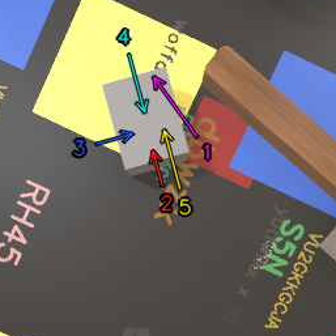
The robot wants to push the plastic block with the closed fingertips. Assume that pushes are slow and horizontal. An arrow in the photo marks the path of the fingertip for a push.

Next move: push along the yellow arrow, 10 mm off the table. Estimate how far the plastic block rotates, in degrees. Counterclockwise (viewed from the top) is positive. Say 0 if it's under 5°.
19

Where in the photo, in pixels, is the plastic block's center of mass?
[146, 125]

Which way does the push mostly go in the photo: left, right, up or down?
up
